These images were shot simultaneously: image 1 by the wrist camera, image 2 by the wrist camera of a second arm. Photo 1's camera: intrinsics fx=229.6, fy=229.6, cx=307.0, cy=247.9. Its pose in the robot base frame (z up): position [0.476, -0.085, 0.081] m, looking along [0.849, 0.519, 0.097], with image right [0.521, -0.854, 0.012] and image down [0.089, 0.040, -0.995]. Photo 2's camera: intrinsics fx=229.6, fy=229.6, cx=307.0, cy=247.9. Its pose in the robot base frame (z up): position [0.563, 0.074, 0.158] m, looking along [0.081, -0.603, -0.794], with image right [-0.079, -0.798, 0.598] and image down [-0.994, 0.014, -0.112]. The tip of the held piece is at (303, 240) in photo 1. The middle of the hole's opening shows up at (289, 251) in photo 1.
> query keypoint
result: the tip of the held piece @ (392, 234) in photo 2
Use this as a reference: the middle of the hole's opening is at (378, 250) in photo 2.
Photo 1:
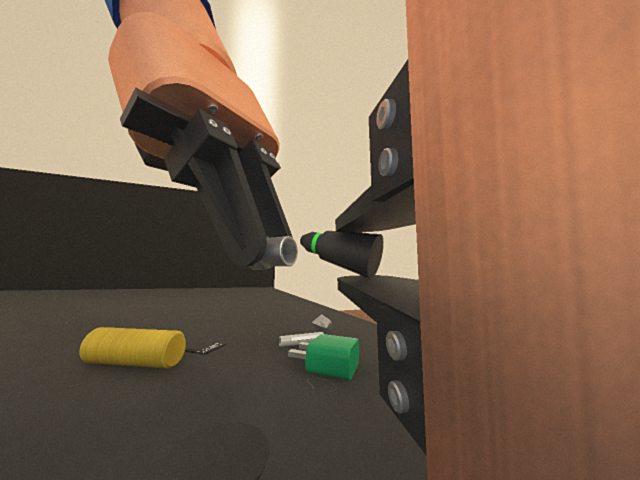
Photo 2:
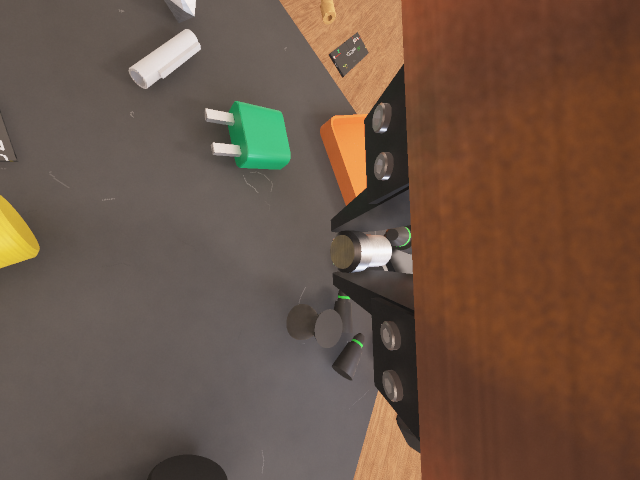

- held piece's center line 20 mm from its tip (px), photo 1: (338, 248)
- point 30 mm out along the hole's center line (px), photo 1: (347, 248)
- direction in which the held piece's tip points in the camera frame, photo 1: [-0.83, -0.21, 0.52]
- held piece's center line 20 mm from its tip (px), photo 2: (404, 236)
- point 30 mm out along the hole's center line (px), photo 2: (411, 249)
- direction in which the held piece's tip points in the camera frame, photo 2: [-0.63, -0.01, -0.78]
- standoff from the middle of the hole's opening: 3 mm
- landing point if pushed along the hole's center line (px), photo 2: (388, 234)
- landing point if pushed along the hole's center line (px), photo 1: (297, 240)
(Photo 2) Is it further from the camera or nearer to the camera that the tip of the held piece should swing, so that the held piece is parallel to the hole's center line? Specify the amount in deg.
14.3° further
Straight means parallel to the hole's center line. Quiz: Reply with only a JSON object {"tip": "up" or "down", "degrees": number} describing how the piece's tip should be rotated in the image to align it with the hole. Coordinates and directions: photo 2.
{"tip": "down", "degrees": 1.7}
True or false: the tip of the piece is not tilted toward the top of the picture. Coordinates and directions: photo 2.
False
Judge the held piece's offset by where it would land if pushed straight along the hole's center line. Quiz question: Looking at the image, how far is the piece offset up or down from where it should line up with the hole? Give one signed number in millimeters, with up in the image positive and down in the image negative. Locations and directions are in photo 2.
+8 mm
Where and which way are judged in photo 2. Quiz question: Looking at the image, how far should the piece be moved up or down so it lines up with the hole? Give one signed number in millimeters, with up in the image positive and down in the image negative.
-8 mm
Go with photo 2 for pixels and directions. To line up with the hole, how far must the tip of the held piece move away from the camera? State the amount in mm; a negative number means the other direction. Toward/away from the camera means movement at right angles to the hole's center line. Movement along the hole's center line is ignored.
+5
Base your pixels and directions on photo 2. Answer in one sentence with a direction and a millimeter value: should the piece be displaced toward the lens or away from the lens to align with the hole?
It should be displaced 5 mm away from the lens.
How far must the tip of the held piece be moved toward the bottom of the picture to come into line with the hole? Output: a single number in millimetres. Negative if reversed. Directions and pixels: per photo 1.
+5
